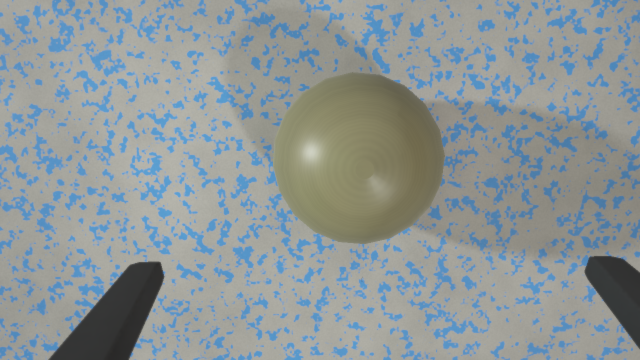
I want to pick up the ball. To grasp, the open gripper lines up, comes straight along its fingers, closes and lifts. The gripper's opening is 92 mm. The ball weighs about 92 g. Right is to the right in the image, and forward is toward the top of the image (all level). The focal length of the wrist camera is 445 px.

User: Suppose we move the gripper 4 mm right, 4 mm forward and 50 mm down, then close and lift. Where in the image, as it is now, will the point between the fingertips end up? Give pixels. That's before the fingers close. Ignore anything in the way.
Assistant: [368, 203]

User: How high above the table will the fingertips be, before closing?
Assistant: 67 mm

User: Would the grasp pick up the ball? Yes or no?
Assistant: No

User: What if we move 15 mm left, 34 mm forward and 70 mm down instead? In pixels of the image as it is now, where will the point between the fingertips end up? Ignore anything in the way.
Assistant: [311, 110]

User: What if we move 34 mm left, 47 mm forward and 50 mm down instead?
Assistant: [249, 67]

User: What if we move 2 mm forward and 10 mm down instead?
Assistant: [369, 245]
